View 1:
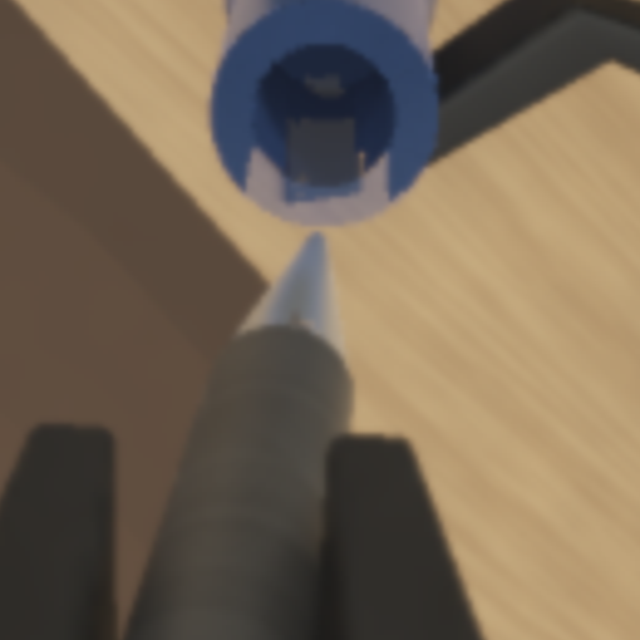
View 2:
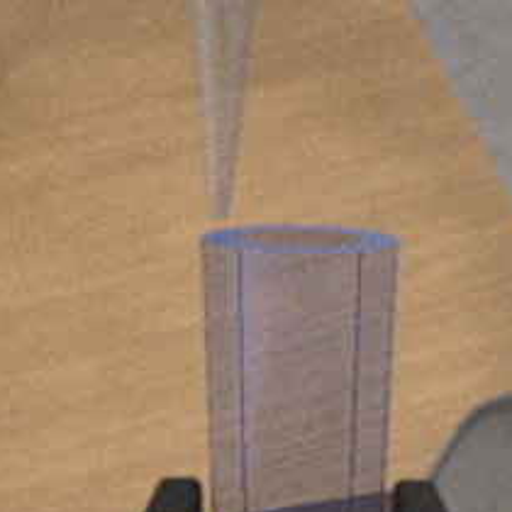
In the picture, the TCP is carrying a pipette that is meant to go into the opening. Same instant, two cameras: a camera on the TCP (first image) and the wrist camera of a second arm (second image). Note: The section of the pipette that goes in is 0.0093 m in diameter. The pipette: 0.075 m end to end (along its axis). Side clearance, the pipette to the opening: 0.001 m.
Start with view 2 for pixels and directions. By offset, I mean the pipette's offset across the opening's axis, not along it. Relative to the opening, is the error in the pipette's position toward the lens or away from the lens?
Away from the lens
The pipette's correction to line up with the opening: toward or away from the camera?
Toward
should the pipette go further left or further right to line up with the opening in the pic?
further right
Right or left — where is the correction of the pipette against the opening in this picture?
Right
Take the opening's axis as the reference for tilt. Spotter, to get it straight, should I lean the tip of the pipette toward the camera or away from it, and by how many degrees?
Away from the camera, 2.6°
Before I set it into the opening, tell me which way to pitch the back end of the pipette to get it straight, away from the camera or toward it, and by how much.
Toward the camera by 2.6°
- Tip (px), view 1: (316, 242)
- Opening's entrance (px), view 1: (323, 116)
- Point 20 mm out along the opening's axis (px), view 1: (319, 197)
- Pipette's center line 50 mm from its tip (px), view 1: (248, 532)
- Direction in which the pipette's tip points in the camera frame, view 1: [0.07, -0.49, 0.87]
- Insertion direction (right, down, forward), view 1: [0.01, -0.50, 0.87]
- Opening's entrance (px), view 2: (300, 237)
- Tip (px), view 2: (219, 217)
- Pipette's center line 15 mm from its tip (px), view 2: (220, 36)
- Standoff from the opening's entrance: 1 mm
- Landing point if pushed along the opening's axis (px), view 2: (219, 226)
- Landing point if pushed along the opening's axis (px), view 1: (317, 239)
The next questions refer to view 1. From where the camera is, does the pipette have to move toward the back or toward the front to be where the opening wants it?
front
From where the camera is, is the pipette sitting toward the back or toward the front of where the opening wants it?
back
